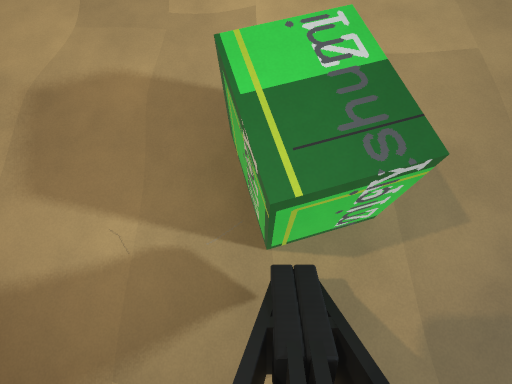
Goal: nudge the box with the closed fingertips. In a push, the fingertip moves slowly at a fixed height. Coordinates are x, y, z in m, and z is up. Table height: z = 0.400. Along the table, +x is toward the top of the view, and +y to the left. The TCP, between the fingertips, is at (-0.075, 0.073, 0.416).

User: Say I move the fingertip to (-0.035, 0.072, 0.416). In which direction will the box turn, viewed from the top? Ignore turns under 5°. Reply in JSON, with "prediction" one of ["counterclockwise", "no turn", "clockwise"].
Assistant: {"prediction": "clockwise"}
